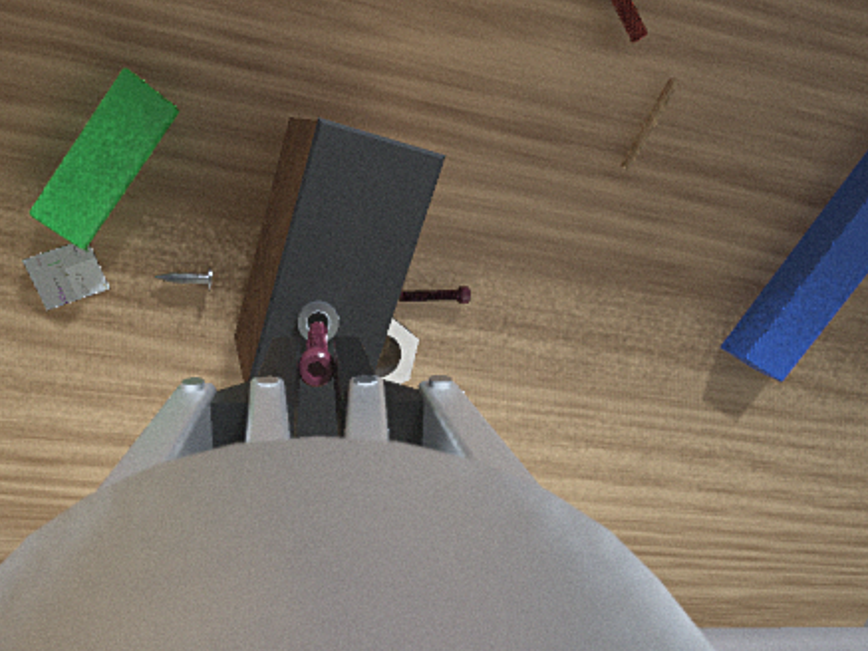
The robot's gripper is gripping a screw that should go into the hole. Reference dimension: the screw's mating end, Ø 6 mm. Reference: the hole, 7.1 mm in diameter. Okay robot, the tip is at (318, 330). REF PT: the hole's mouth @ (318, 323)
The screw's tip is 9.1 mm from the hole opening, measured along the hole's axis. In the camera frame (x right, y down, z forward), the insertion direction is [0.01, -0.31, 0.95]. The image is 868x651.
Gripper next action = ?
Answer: It's lined up and straight, so push it straight in.

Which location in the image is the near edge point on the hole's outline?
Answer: (318, 312)

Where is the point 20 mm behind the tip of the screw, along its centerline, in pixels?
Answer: (317, 350)

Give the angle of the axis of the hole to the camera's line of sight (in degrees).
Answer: 15

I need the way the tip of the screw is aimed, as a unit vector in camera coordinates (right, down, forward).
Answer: [0.02, -0.31, 0.95]

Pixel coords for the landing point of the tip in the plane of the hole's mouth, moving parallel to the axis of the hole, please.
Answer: (318, 323)
